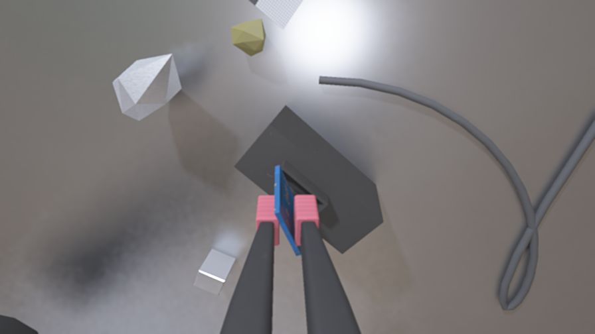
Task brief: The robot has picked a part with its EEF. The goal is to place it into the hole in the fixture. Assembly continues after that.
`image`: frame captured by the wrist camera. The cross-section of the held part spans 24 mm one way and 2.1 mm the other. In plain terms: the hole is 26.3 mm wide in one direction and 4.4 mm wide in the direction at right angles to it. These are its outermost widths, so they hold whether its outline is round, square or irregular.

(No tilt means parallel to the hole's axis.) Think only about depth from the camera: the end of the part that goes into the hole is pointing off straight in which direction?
Toward the camera
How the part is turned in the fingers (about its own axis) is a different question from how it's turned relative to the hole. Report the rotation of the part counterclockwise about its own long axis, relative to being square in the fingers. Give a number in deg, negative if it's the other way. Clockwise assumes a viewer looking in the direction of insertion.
21
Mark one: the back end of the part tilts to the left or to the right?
right
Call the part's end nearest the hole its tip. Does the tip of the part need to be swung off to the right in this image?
Yes.
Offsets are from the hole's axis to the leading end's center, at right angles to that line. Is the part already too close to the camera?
Yes
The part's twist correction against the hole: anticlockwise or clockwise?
The twist correction is anticlockwise.
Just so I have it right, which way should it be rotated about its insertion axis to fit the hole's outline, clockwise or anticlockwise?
Anticlockwise
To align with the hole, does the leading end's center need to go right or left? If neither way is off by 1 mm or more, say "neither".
right
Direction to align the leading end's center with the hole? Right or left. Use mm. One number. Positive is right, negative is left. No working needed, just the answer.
6.8
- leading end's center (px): (286, 186)
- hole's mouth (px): (300, 190)
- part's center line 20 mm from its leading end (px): (287, 214)
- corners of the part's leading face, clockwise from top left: (275, 166), (279, 164), (297, 204), (293, 205)
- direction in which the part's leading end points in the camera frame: [-0.05, -0.53, 0.85]
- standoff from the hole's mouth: 5.1 mm
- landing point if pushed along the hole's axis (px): (288, 181)
